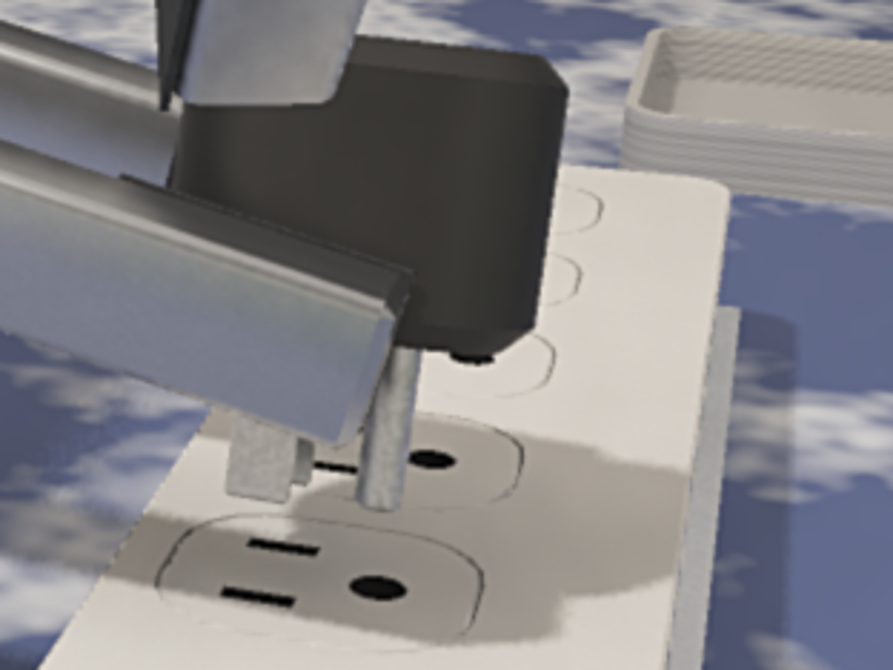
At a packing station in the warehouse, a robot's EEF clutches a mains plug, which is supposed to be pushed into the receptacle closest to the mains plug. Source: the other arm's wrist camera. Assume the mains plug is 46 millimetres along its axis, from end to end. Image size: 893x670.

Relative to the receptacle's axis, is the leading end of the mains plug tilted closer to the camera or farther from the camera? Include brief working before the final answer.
If it were straight, the mains plug would be seen about 67° from end-on
It's seen about 80° from end-on
Its top leans 80 - 67 = 13° farther from the camera, so its leading end points closer to the camera
So: Closer
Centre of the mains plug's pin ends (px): (318,498)
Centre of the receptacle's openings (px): (320,579)
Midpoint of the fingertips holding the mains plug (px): (413,302)
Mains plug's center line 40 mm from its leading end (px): (371,102)
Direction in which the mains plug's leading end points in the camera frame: [-0.11, 0.99, 0.12]
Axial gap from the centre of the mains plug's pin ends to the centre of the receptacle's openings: 9.1 mm
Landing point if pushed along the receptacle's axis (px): (312,581)
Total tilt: 14 degrees
